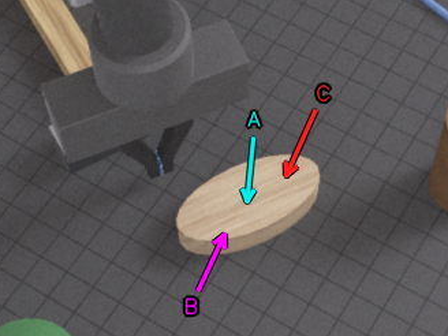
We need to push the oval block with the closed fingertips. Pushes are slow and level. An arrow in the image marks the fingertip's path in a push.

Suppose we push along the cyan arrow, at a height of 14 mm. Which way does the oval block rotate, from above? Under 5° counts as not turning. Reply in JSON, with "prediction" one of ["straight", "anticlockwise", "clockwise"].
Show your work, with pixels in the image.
The push goes from (253, 138) to (247, 201).
In the image, it goes mostly down.
The center of mass is at (248, 204).
The push's line passes through the center of mass.
Pushing down, through the center of mass, slides it with almost no turn.
Answer: {"prediction": "straight"}
